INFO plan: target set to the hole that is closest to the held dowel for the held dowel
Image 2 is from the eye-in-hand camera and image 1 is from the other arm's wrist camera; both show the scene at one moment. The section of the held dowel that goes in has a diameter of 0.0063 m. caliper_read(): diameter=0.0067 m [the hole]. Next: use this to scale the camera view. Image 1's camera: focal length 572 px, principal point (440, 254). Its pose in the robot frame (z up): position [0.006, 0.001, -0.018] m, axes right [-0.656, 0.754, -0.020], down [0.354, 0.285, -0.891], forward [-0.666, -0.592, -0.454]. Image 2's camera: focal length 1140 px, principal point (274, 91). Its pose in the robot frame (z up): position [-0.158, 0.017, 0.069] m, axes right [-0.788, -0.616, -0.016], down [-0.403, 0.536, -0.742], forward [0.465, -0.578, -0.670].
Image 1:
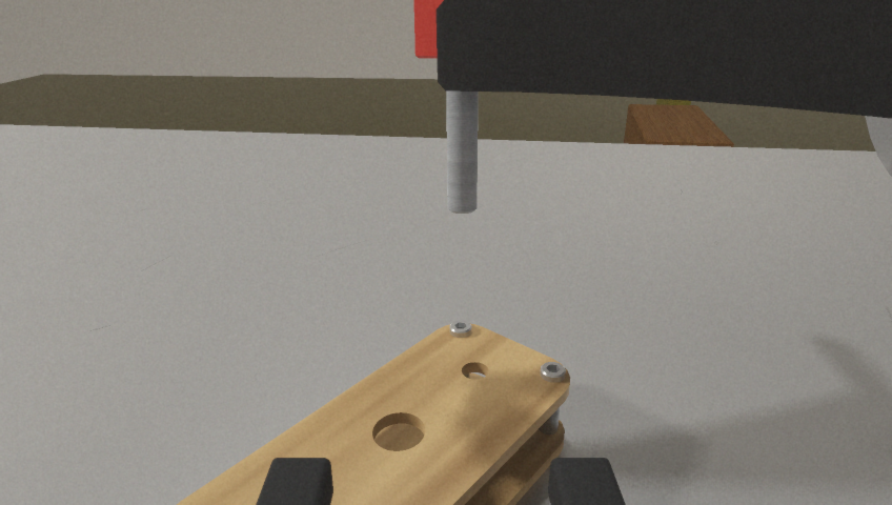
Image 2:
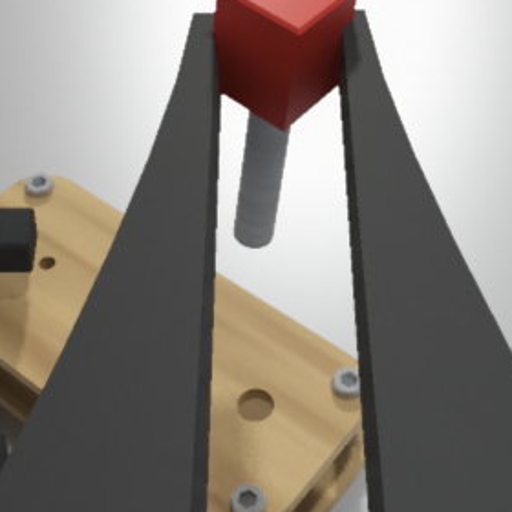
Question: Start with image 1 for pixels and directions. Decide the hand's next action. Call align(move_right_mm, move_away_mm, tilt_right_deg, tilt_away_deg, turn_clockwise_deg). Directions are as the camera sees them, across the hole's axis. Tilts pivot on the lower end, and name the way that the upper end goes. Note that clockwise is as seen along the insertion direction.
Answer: align(3.1, -0.8, 0, -7, 0)
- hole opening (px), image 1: (475, 370)
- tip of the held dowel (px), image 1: (462, 210)
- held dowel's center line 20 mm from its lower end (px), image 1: (462, 114)
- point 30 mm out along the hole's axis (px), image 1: (476, 262)
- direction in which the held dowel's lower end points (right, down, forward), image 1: [0.01, 0.94, 0.34]
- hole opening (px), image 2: (255, 404)
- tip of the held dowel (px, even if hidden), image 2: (253, 235)
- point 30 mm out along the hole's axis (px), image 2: (250, 300)
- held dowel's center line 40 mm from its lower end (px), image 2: (281, 36)
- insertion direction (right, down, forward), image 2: [0.02, 0.74, 0.67]
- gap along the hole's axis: 42 mm
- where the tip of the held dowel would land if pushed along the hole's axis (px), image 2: (259, 389)
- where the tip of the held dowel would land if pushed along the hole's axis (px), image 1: (462, 368)
